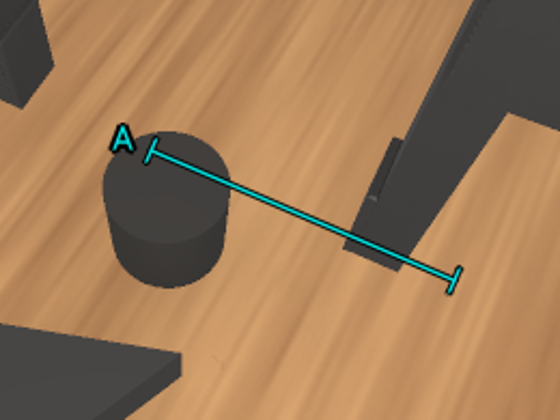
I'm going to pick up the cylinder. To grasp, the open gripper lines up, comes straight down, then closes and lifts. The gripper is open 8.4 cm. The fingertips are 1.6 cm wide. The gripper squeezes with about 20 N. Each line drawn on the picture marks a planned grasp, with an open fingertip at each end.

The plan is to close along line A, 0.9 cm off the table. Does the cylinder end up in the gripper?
No
